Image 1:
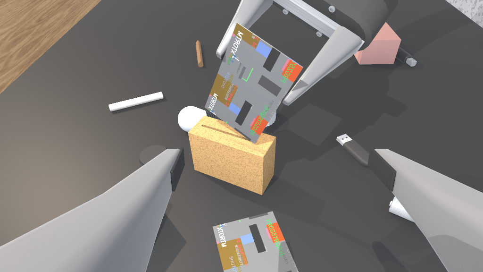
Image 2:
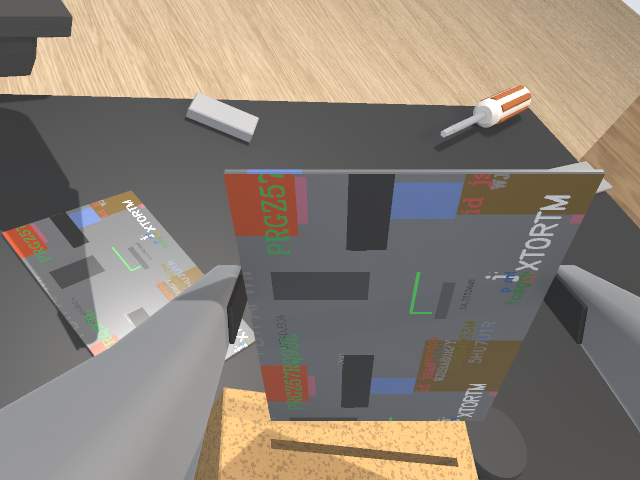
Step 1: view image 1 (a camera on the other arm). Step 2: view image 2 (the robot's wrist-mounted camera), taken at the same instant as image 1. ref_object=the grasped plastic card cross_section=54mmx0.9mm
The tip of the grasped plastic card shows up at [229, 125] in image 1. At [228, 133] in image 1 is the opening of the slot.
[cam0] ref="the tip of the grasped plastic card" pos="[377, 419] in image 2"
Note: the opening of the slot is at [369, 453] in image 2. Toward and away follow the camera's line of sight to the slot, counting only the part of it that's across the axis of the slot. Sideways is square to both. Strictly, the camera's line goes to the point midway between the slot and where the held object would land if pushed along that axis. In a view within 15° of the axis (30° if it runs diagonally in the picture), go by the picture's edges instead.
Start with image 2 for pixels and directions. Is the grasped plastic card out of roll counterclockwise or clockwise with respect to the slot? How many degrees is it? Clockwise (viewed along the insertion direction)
4° clockwise
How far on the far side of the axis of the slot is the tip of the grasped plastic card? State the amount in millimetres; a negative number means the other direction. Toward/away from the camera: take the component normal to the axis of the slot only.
-1
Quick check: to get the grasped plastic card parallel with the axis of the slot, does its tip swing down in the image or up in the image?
up
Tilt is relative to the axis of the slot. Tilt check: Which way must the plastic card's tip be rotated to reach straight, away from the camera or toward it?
The tip must be rotated 19° toward the camera.
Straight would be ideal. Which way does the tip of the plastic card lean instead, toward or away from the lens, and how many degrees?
Away from the lens, 19°
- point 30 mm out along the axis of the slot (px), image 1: [226, 106]
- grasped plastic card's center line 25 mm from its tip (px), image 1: [239, 105]
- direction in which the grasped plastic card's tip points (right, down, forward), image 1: [-0.34, 0.60, 0.72]
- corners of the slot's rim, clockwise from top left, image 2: [270, 438], [456, 458], [458, 467], [270, 448]
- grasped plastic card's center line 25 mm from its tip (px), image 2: [383, 373]
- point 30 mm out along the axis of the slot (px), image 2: [425, 403]
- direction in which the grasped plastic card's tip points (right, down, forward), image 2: [0.00, 0.64, 0.76]
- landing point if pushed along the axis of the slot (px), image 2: [355, 440]
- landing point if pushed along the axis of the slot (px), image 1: [230, 136]
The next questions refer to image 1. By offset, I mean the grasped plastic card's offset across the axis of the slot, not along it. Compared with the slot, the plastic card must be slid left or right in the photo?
Left
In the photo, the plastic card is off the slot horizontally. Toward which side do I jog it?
The left side
